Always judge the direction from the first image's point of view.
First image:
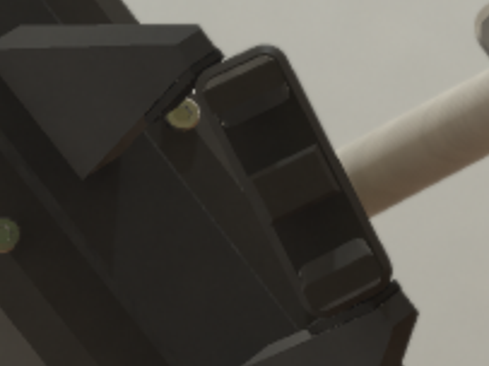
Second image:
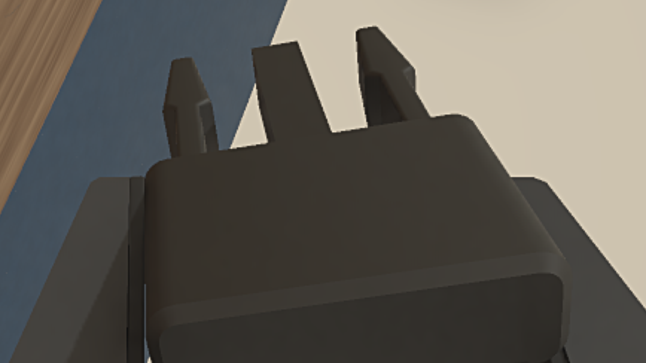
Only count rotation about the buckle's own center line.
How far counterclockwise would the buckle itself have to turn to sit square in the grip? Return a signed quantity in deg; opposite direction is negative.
+10.1
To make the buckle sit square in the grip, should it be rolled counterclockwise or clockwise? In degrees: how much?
Counterclockwise, 10.1 degrees
